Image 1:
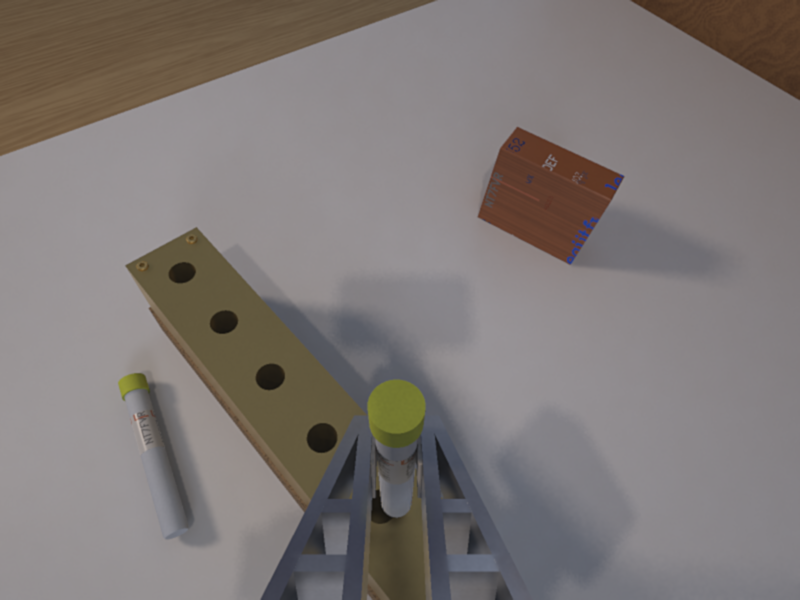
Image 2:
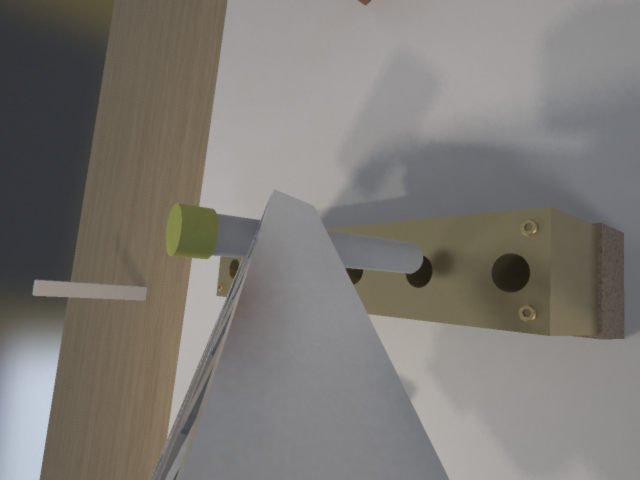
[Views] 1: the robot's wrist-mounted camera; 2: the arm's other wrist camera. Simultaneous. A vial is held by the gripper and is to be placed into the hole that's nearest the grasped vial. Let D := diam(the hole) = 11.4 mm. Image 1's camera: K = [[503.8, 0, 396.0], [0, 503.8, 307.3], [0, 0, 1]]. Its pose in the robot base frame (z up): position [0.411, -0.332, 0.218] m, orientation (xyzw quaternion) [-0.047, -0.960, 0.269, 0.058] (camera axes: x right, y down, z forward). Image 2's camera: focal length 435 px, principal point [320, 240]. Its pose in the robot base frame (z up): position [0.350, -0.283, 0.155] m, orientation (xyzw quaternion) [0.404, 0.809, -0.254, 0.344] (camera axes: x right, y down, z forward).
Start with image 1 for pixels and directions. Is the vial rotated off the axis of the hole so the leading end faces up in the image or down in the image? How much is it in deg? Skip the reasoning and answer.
4° down
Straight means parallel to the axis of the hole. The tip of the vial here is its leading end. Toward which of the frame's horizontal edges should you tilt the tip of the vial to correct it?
Toward the top edge
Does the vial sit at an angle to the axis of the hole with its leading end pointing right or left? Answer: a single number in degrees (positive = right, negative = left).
5
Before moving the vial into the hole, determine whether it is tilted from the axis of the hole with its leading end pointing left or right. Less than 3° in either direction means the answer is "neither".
right
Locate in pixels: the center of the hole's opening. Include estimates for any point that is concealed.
[380, 506]
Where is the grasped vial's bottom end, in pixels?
[396, 501]
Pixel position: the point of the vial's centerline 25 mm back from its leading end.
[396, 479]
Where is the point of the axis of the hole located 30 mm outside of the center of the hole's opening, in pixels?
[386, 487]
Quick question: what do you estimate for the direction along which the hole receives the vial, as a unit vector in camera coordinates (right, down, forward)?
[-0.09, 0.52, 0.85]
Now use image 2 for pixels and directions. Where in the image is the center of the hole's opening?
[418, 271]
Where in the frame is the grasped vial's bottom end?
[412, 258]
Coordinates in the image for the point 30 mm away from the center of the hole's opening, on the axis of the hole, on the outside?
[356, 262]
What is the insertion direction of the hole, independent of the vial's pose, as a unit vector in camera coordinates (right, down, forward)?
[0.76, 0.13, 0.63]
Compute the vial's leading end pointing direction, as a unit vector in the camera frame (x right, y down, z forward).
[0.83, 0.11, 0.55]
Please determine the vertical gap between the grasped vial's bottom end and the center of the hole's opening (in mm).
8
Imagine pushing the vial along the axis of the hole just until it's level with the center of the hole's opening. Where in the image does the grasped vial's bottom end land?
[427, 260]
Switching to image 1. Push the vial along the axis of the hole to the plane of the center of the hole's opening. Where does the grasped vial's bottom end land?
[394, 506]
